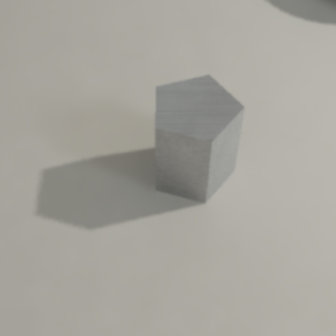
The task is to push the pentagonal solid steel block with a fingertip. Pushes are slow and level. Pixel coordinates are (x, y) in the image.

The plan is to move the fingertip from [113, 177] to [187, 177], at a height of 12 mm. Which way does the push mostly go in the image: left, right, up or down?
right

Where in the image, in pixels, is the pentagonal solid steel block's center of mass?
[193, 140]

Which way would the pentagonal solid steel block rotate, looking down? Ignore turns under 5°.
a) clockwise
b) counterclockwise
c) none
b
